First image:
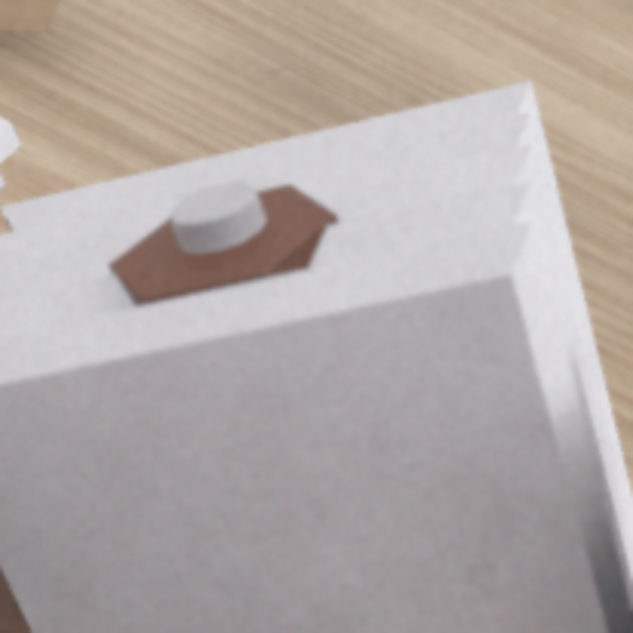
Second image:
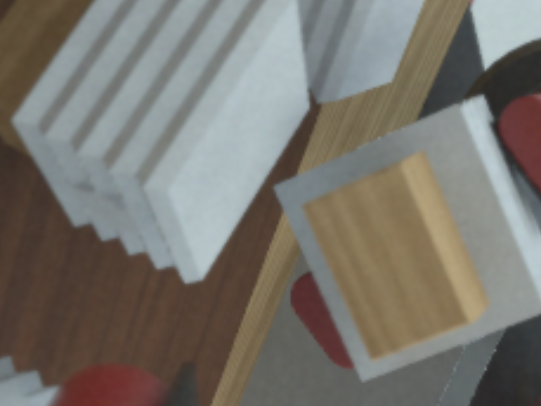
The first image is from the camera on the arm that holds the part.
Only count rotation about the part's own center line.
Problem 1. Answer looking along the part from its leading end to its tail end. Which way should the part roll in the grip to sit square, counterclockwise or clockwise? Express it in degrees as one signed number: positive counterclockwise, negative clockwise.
15
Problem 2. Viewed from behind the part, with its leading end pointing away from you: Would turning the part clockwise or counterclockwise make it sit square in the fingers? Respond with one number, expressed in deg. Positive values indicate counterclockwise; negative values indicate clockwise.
-15
